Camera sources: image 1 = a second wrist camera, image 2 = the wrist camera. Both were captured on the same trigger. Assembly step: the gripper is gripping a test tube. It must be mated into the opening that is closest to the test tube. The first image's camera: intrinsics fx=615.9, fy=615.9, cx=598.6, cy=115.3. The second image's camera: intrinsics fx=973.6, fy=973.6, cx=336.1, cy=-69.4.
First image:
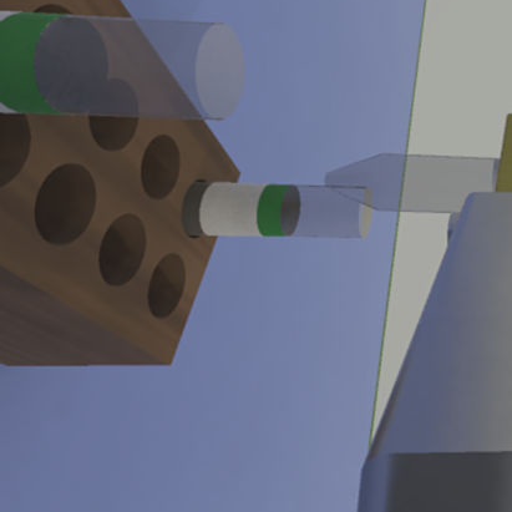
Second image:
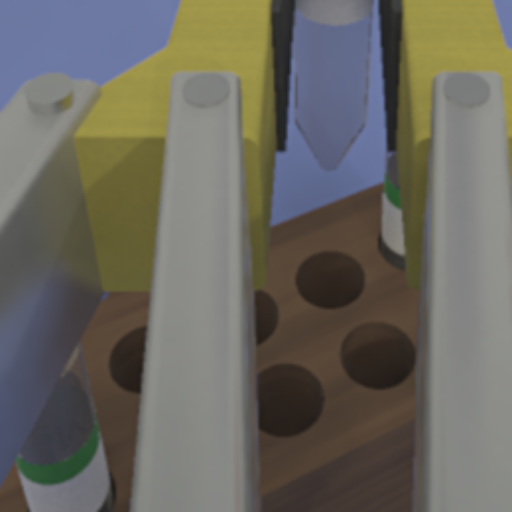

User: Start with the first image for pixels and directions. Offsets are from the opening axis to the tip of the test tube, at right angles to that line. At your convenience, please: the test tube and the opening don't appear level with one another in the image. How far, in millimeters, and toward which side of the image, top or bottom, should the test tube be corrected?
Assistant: Toward the top, 2 mm

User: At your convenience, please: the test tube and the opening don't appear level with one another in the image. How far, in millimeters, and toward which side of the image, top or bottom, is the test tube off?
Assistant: Toward the bottom, 2 mm

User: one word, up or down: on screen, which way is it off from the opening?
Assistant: down

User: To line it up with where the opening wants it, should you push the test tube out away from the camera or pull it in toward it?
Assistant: Push out

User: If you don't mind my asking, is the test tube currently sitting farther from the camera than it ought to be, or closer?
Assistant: closer

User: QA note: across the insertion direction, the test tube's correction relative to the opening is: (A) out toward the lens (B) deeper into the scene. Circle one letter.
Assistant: B
